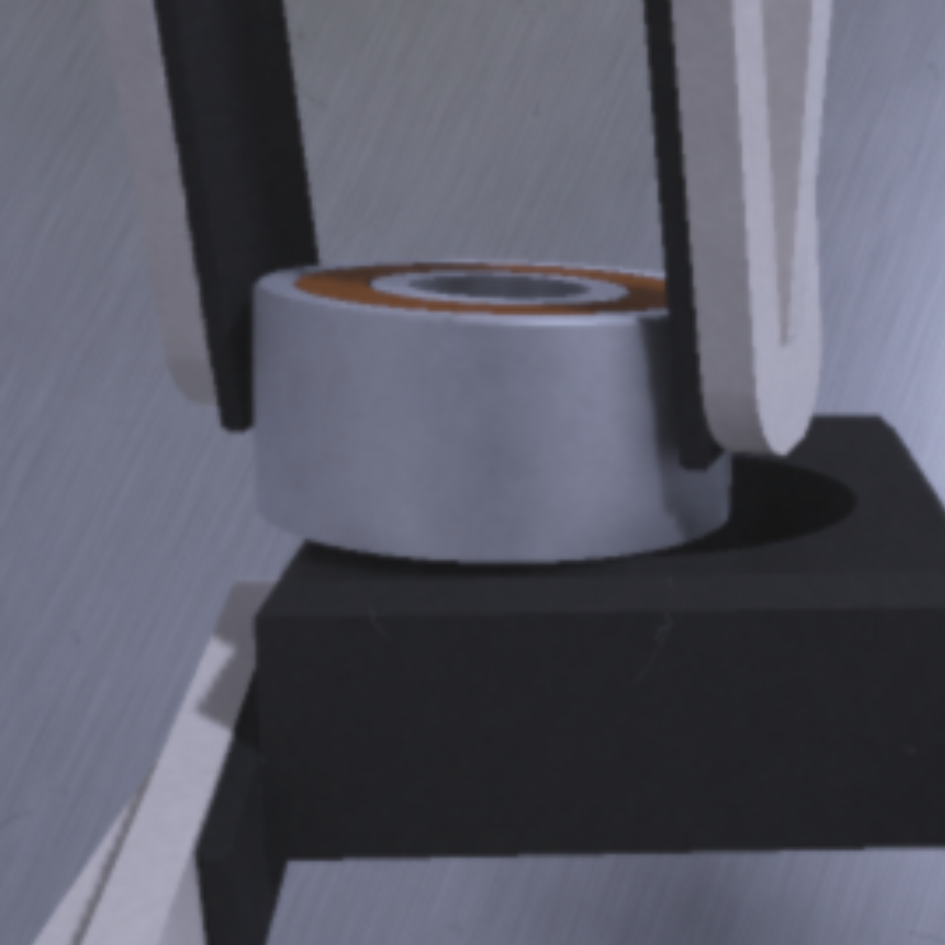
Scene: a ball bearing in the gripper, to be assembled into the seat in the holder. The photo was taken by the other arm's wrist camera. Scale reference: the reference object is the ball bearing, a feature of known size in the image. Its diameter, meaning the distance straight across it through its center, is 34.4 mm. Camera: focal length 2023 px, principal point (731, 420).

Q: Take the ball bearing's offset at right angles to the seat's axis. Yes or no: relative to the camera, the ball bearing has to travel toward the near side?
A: No

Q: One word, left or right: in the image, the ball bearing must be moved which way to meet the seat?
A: right

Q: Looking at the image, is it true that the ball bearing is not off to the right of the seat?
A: Yes

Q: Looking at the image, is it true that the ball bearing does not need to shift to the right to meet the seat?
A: No

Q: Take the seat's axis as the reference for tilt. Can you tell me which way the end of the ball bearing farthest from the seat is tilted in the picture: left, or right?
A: Right

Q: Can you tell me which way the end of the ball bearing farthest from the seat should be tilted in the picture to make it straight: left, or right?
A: Left
